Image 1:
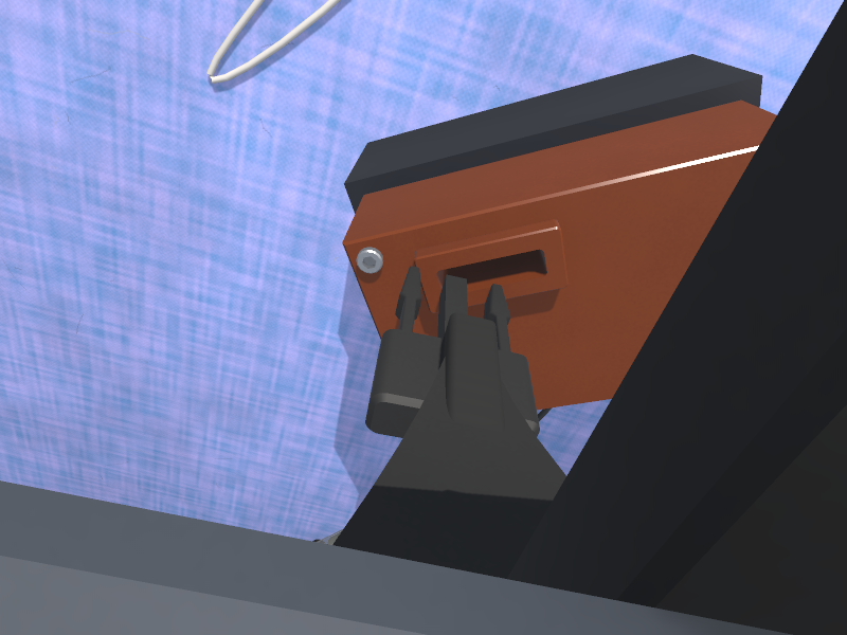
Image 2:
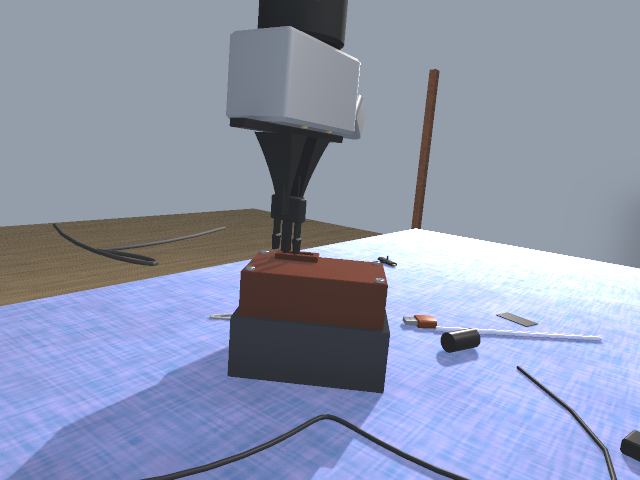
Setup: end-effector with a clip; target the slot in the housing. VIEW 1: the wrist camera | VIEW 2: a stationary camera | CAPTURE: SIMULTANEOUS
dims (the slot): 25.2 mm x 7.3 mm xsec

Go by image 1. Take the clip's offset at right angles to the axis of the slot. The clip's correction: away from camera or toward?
Toward the camera.
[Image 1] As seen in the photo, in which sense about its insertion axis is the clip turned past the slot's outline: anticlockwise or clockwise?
clockwise
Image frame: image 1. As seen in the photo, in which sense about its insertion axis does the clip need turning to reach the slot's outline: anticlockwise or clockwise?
anticlockwise
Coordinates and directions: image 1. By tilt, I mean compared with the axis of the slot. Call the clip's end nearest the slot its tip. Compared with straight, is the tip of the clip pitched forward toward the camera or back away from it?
The tip is pitched forward toward the camera.
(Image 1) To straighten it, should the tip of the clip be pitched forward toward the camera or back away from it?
The tip should be pitched back away from the camera.
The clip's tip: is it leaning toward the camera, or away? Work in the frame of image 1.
toward
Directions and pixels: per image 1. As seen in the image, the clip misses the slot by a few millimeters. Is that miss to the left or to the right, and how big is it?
To the left, 9 mm
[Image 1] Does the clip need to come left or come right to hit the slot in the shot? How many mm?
Right, 9 mm
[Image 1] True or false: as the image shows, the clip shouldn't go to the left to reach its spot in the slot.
True
